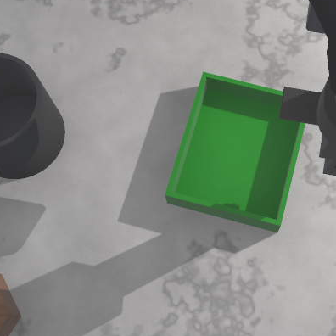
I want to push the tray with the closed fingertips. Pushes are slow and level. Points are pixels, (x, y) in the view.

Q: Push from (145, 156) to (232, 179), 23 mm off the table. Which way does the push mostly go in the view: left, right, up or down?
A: right

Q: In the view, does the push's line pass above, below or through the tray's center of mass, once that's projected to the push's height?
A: Below it

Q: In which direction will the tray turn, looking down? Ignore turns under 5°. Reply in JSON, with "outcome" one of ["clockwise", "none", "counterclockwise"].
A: {"outcome": "counterclockwise"}
